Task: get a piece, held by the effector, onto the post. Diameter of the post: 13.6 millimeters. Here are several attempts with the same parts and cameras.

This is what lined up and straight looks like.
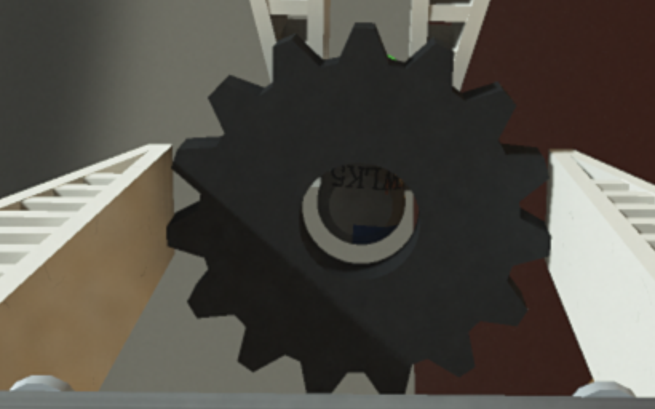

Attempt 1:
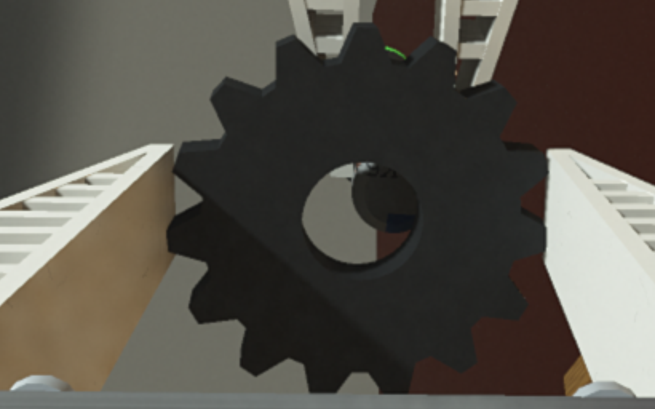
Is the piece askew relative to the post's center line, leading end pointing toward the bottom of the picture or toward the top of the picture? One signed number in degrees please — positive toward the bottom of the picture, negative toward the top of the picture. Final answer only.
1
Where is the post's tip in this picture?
(395, 195)
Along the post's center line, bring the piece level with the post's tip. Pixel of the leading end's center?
(358, 197)
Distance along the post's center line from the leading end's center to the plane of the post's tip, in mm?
Can't tell exactly when looking along the axis: roughly 0 to 16 mm. A side view would help.

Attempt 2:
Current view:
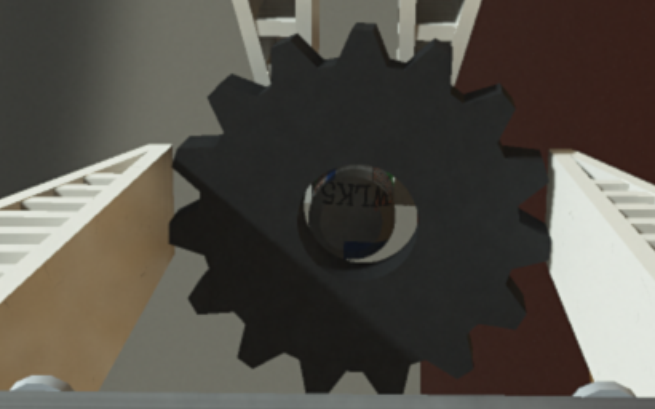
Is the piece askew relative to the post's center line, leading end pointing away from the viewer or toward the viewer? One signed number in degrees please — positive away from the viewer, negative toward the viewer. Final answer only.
0
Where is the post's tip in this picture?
(351, 222)
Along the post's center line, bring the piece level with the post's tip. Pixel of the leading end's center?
(362, 201)
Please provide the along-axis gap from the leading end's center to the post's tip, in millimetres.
3.2

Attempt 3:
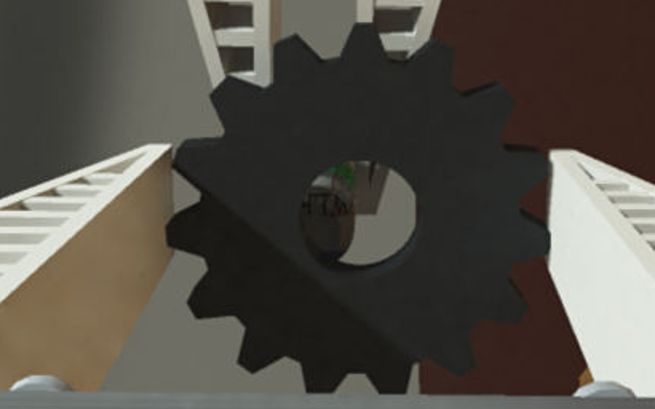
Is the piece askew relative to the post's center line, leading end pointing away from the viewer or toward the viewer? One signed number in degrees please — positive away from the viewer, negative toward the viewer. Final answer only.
3
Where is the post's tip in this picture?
(310, 231)
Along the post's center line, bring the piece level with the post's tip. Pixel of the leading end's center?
(360, 201)
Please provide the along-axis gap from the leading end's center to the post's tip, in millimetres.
3.6
